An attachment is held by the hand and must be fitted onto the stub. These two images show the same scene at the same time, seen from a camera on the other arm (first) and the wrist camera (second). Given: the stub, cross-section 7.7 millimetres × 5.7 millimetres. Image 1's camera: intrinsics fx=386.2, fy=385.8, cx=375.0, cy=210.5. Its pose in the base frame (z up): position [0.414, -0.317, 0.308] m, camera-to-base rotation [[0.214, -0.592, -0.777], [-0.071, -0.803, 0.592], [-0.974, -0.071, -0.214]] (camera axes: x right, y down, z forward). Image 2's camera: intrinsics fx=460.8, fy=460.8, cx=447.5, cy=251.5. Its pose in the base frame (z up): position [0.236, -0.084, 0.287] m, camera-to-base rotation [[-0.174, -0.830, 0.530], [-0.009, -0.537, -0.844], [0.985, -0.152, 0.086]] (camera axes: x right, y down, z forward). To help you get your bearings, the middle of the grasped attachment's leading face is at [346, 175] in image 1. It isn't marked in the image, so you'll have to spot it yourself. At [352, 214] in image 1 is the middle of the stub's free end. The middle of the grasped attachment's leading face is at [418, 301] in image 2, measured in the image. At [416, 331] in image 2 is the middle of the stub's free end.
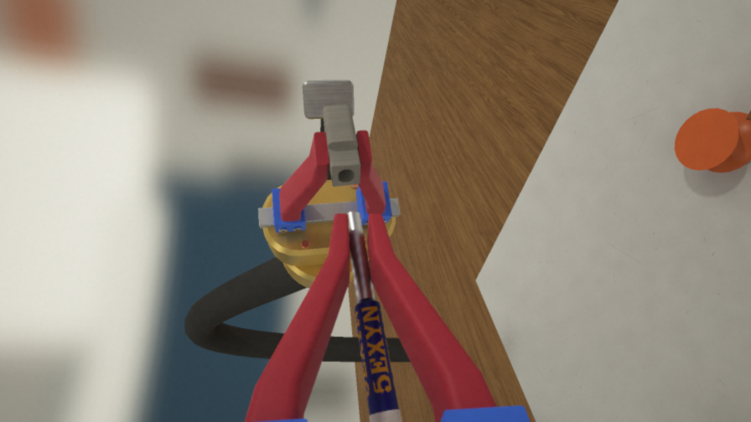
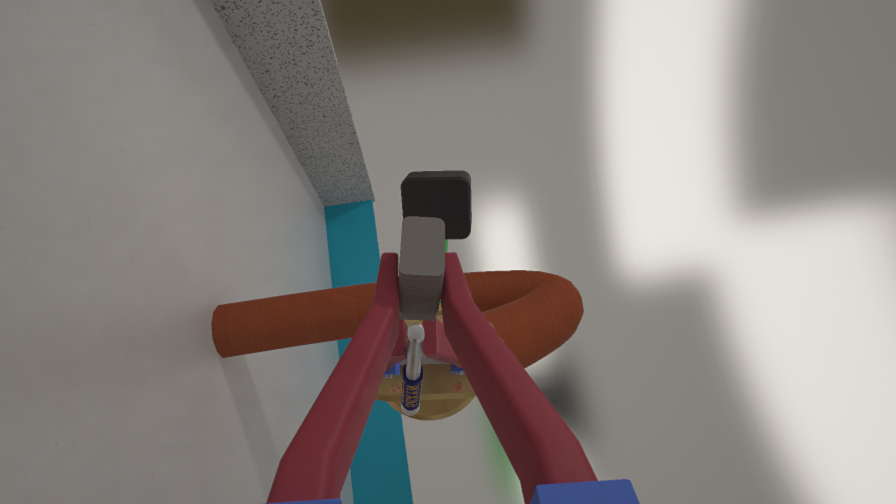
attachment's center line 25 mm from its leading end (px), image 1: [338, 129]
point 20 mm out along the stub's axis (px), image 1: [345, 172]
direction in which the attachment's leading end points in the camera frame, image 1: [0.17, 0.84, -0.51]
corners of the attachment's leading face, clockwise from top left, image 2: [401, 283], [436, 285], [435, 321], [398, 319]
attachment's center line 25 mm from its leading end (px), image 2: [422, 254]
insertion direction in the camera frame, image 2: [-0.09, 0.60, 0.79]
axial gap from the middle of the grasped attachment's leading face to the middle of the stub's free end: 17.0 mm
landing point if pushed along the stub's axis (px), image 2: [416, 327]
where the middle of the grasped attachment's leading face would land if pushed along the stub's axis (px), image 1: [352, 212]

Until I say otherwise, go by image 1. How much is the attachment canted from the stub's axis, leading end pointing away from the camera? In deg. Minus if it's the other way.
0.0

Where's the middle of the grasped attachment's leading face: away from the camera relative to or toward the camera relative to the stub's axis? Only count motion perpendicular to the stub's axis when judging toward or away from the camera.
toward

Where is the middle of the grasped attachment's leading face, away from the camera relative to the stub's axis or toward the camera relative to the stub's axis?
toward

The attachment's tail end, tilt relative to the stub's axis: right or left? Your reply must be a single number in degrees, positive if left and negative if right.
0.0

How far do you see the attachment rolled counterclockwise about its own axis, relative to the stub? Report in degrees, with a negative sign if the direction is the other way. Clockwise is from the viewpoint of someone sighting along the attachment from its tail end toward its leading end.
-4.1

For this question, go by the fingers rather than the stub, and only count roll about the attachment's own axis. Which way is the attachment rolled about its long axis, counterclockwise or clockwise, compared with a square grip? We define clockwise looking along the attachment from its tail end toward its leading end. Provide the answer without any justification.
clockwise
